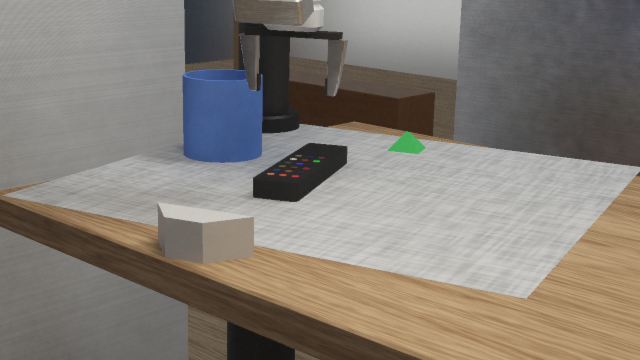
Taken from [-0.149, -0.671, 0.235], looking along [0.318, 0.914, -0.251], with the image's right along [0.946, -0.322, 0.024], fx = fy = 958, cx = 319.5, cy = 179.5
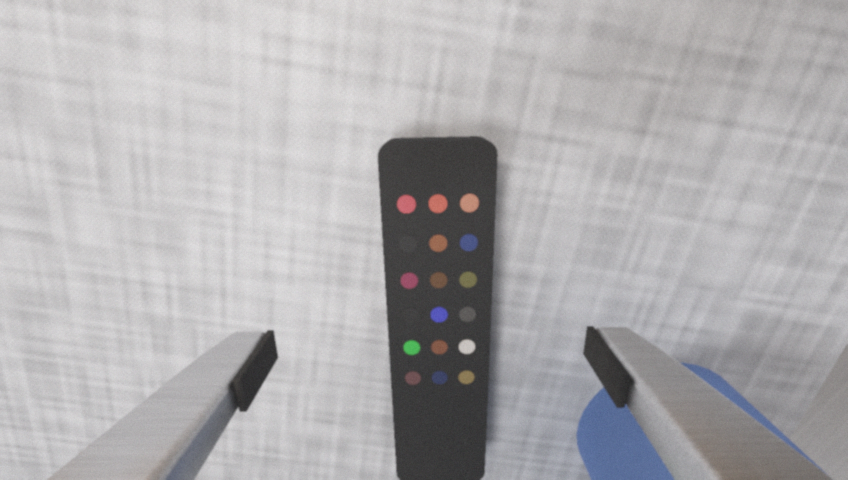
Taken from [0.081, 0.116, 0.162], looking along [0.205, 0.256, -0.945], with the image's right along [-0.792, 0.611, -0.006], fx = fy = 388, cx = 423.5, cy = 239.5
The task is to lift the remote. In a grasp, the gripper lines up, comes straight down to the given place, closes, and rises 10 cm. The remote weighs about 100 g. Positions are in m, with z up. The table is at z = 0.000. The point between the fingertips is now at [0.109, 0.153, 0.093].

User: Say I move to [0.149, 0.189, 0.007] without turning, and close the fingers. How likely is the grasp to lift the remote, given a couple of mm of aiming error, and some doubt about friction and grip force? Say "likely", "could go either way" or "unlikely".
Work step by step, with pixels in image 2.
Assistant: Open fingertips: [336, 335] and [475, 333]
Their height above the table: 0.007 m
Way in: a finger hits the remote at [480, 353].
Answer: unlikely

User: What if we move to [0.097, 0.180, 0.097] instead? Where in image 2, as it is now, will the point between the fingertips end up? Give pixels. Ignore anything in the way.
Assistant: [551, 410]

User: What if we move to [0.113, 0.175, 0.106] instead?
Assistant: [479, 468]

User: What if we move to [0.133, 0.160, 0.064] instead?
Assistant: [376, 345]

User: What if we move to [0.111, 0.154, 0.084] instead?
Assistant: [422, 328]
